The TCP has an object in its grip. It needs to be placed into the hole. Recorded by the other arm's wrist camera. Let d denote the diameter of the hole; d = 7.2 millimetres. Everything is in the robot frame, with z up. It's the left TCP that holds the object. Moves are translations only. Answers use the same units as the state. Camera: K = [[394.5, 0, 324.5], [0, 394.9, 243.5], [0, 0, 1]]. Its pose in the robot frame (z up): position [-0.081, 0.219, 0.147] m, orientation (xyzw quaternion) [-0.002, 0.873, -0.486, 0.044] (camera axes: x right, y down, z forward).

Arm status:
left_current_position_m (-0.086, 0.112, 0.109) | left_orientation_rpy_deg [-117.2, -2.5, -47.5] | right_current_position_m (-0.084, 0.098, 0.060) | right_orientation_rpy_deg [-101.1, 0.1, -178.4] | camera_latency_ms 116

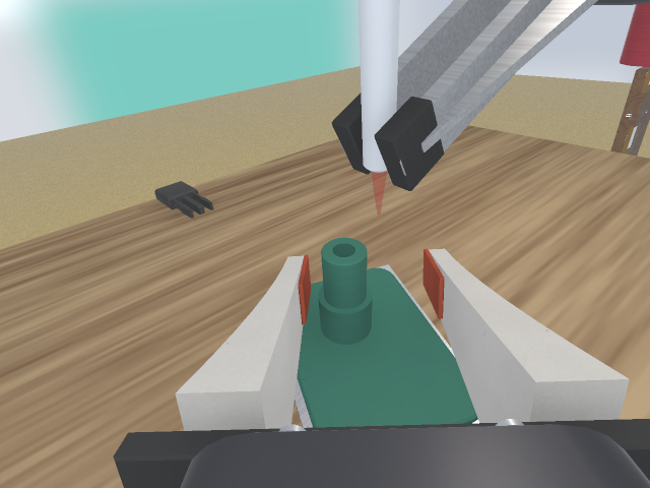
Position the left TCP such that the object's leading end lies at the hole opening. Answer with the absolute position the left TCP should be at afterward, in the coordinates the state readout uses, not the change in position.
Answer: (-0.075, 0.122, 0.102)
